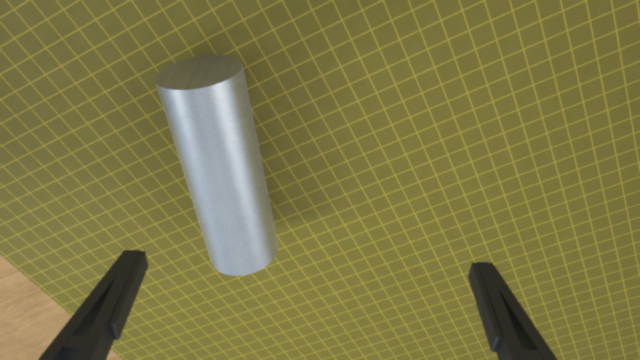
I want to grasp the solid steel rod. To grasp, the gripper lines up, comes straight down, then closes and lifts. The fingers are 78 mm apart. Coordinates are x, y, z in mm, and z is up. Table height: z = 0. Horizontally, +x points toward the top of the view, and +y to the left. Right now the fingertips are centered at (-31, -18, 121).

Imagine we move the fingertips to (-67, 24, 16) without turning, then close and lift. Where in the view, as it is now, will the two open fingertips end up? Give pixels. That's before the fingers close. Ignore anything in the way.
(137, 154) and (309, 160)

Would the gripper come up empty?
No

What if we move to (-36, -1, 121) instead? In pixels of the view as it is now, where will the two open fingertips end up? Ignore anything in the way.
(79, 272) and (394, 283)

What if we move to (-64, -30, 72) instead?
(236, 231) and (453, 239)

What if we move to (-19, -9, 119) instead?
(101, 217) and (437, 229)

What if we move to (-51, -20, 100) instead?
(187, 258) and (446, 267)

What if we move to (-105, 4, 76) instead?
(160, 314) and (356, 321)
